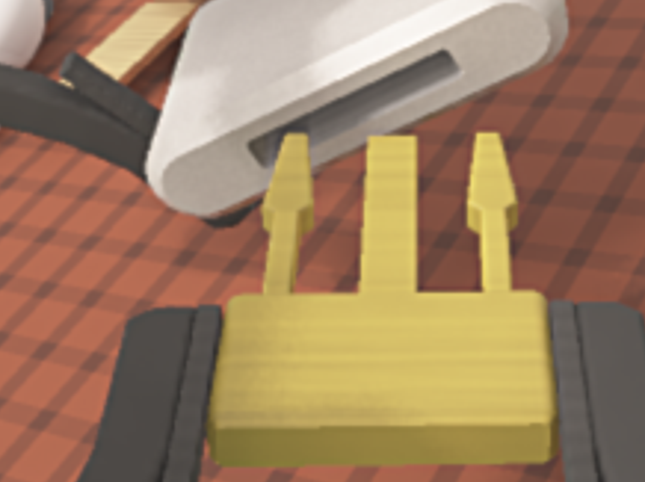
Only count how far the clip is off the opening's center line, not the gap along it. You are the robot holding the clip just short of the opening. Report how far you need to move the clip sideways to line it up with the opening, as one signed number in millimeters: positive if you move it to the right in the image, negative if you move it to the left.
-5 mm
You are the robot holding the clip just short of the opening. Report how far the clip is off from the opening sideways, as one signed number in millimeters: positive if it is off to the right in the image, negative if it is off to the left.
+5 mm
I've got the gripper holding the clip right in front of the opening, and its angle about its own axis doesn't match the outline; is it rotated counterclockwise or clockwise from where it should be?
It's rotated 29° clockwise from where it should be.
